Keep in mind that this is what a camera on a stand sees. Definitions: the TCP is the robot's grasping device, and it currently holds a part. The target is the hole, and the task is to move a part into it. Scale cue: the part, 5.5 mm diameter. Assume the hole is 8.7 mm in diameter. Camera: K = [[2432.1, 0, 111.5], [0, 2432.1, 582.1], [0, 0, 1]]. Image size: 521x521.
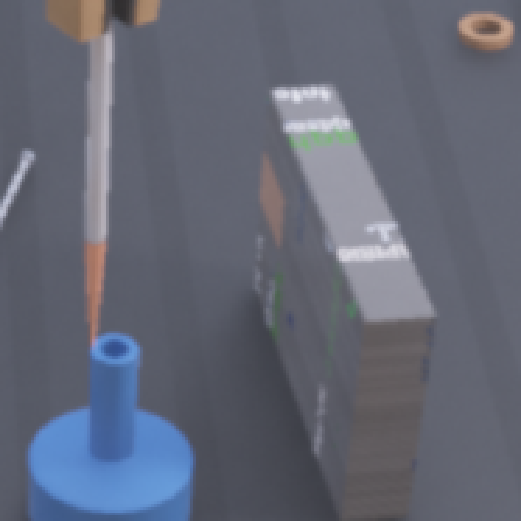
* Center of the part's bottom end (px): (92, 347)
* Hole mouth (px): (114, 348)
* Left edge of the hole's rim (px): (99, 348)
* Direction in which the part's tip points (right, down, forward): [-0.03, 0.75, 0.66]
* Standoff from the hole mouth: 6.1 mm
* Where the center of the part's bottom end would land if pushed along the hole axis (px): (91, 364)
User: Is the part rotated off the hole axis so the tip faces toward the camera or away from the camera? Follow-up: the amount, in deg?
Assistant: Toward, 1°
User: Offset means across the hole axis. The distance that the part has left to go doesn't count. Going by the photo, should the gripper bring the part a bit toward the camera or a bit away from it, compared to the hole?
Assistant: A bit away from the camera, 7.8 mm.
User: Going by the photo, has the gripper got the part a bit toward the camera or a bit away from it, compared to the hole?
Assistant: A bit toward the camera, 7.8 mm.
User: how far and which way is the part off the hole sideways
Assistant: 6.2 mm left
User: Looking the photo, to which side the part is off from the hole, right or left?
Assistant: Left
